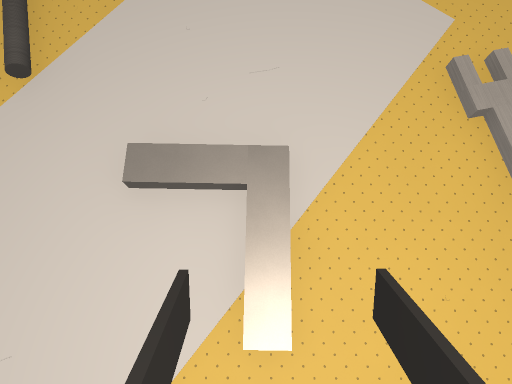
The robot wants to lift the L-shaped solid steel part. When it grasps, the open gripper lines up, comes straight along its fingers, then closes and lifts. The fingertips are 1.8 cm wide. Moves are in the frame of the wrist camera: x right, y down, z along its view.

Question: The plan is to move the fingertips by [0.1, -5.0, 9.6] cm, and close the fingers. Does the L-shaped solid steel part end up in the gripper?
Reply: No

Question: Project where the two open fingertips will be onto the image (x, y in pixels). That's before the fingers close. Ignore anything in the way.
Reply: [221, 164] and [323, 164]

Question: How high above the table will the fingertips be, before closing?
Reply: 2.6 cm
